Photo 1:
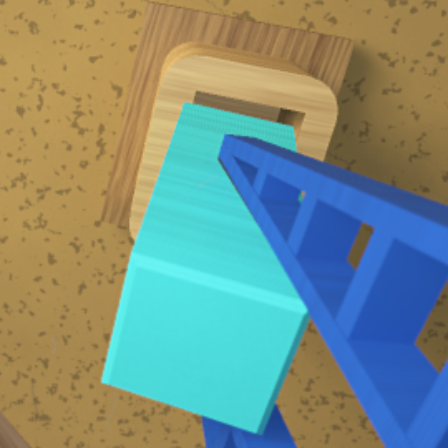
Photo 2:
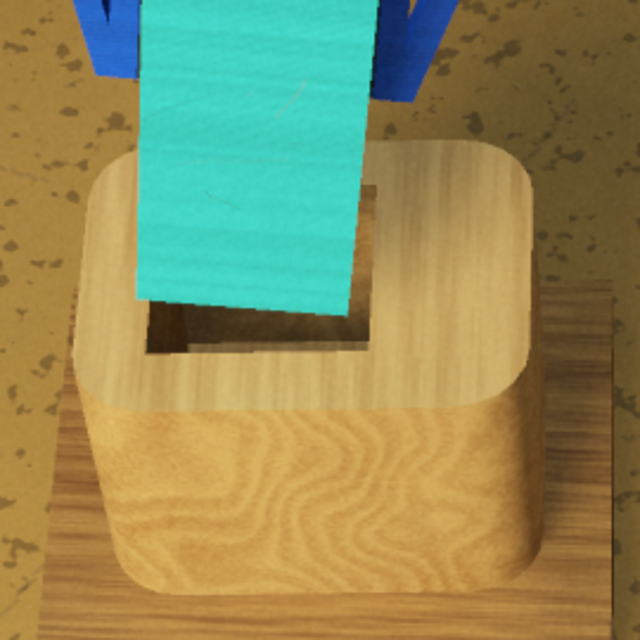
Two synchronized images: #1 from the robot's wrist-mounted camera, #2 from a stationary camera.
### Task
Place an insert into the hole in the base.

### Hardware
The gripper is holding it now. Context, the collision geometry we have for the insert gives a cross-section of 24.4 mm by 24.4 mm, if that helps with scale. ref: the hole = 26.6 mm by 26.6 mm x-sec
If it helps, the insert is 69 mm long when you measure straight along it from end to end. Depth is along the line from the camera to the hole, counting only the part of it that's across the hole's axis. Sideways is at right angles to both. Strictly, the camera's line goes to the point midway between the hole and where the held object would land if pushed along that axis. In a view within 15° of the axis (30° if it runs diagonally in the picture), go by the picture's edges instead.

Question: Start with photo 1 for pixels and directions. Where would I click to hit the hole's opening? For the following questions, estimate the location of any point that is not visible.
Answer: (235, 152)
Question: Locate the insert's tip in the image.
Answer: (224, 159)
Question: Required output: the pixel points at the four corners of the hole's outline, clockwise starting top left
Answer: (196, 90), (305, 112), (274, 213), (171, 189)
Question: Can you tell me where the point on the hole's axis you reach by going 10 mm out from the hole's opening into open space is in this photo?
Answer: (239, 163)
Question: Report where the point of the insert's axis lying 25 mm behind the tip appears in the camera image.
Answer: (217, 208)
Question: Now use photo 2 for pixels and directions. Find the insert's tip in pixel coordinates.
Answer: (247, 229)
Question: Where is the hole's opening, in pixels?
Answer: (262, 268)
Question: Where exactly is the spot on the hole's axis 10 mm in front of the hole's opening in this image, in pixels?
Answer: (253, 211)
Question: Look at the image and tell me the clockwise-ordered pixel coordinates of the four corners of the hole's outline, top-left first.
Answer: (159, 188), (376, 185), (368, 350), (145, 354)
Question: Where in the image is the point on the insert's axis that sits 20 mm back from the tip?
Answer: (253, 122)
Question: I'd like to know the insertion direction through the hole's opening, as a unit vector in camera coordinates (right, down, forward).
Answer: [0.00, 0.55, 0.84]
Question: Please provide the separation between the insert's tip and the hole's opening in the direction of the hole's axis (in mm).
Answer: 11.2
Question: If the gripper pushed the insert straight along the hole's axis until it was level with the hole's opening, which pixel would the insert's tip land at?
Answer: (257, 292)
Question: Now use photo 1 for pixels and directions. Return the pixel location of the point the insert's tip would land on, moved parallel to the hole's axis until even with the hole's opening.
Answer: (220, 147)
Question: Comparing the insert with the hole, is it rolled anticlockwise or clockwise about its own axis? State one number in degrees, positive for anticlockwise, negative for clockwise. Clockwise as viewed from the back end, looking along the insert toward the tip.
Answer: 0
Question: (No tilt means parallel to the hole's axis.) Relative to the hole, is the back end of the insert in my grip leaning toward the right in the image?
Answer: No
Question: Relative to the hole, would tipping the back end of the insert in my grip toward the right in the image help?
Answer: Yes
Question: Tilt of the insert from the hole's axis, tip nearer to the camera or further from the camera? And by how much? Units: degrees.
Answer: 5° nearer
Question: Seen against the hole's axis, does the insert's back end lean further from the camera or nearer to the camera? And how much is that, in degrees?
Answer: 5° further
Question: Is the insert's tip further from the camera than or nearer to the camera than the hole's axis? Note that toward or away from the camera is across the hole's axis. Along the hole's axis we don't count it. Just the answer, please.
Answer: nearer
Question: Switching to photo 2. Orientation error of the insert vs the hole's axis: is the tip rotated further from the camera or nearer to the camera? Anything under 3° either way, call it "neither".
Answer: further
